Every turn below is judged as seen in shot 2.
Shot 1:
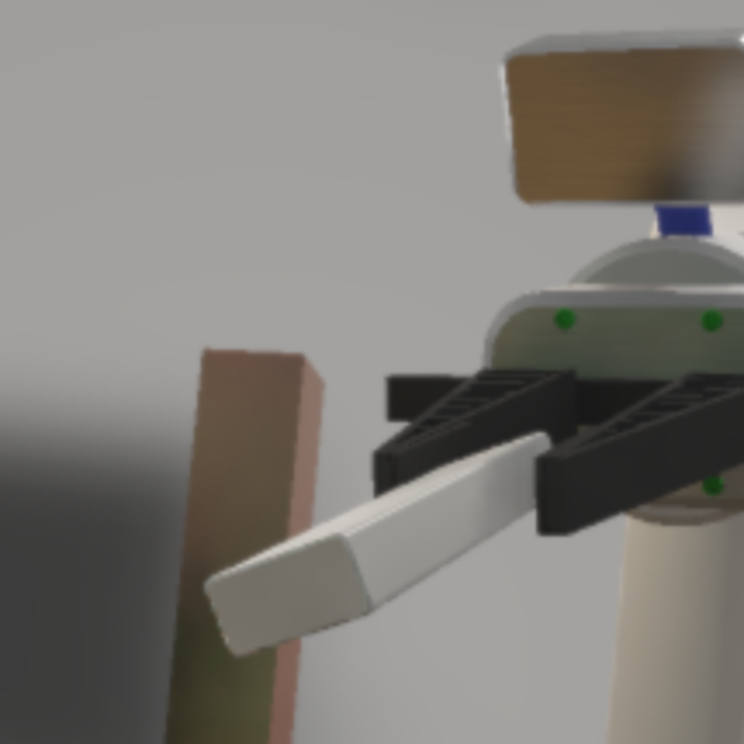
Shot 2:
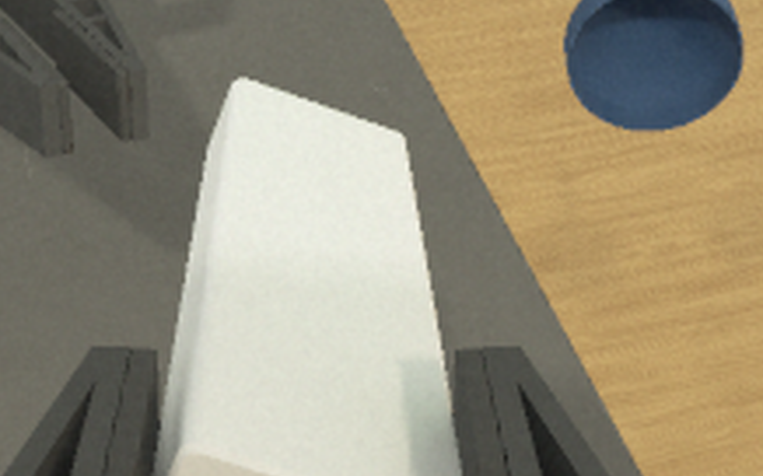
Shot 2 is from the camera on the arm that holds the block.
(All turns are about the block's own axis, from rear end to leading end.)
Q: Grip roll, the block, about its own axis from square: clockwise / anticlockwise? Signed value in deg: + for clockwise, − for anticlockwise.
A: 20
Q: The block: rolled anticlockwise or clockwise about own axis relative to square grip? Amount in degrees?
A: 20° clockwise
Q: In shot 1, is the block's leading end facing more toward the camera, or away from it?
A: toward
